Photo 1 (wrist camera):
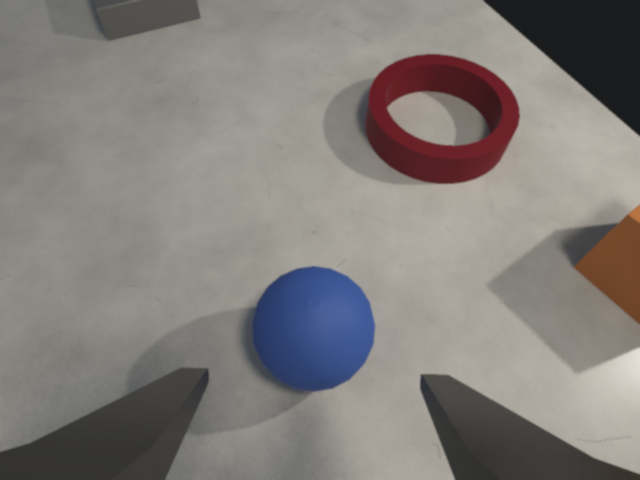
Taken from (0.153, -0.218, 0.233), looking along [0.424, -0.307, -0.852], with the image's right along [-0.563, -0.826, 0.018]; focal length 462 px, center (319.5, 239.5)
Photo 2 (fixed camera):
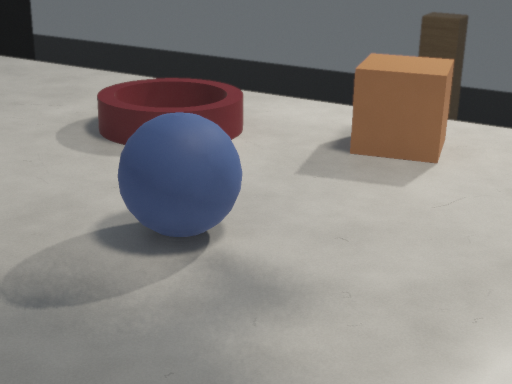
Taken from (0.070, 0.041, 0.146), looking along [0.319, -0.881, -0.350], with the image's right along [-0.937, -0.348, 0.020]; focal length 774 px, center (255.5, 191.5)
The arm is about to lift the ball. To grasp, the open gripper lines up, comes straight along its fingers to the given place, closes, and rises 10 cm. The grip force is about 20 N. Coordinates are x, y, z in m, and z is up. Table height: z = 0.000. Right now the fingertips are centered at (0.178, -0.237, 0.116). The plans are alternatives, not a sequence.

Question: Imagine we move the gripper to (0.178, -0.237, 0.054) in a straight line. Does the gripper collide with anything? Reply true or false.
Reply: false

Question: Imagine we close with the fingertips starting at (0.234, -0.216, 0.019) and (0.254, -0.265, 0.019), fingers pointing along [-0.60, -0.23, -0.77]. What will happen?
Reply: The fingers miss it, and close on air.

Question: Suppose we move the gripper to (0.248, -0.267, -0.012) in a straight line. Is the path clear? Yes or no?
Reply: No

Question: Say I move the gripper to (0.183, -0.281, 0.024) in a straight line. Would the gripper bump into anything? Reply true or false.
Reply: true
